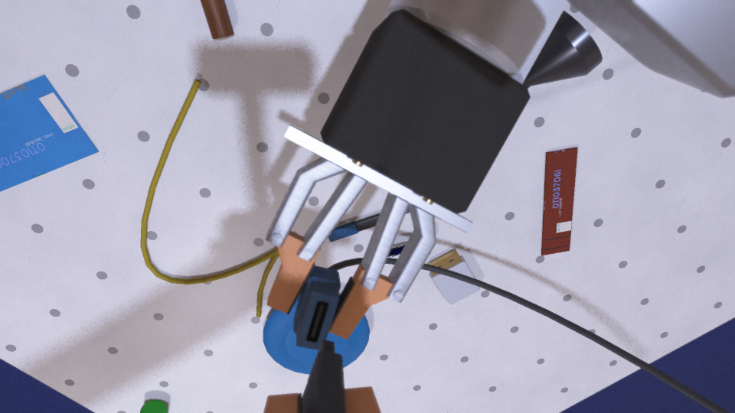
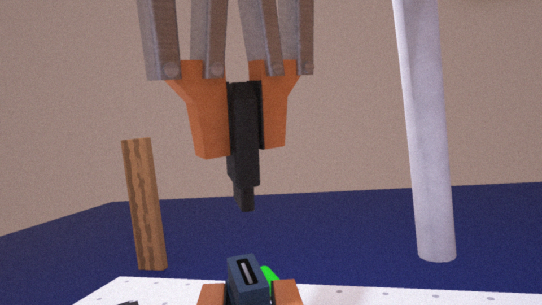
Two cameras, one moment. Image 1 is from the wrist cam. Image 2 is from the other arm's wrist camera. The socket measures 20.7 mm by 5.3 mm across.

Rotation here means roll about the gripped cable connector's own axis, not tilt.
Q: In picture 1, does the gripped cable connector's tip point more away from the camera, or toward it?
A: away
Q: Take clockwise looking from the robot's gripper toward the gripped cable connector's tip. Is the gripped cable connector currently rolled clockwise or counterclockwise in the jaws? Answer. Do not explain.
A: clockwise
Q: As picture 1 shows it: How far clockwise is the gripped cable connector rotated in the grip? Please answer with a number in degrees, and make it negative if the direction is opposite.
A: 19
